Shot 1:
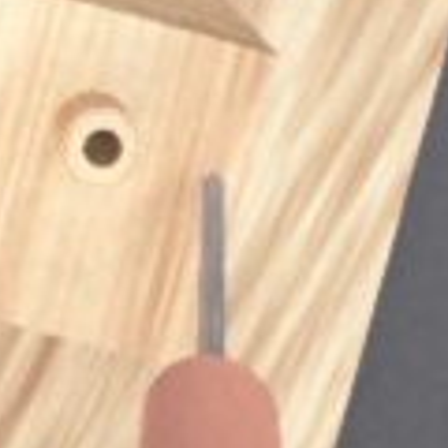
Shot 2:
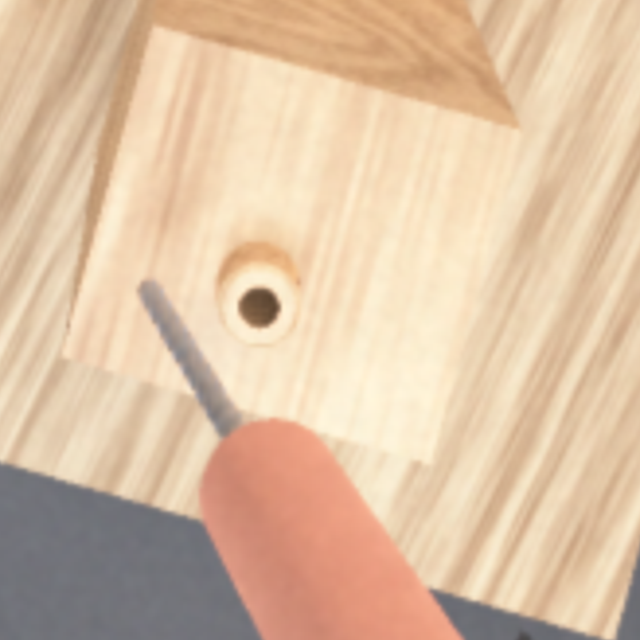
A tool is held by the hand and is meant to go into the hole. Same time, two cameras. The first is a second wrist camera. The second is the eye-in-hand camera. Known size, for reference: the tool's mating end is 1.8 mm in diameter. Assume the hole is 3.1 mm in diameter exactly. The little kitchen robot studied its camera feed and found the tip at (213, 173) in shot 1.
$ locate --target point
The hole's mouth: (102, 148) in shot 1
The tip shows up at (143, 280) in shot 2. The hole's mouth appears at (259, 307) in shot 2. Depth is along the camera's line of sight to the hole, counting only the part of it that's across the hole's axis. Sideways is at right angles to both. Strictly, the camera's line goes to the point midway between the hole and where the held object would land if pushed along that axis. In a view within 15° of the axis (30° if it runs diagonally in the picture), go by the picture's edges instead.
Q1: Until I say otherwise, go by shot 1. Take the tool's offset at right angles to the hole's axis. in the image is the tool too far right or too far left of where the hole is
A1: too far right

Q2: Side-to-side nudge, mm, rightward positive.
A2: -6.2 mm

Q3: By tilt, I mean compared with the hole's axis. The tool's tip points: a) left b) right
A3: b

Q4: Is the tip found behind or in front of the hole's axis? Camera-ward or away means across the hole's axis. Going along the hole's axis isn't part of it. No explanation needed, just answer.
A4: behind

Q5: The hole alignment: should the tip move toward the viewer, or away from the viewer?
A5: toward
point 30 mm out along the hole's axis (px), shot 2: (267, 487)
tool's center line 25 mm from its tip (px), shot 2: (211, 395)
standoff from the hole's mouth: 0.2 mm
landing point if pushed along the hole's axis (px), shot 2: (143, 280)
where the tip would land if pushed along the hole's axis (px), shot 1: (213, 172)
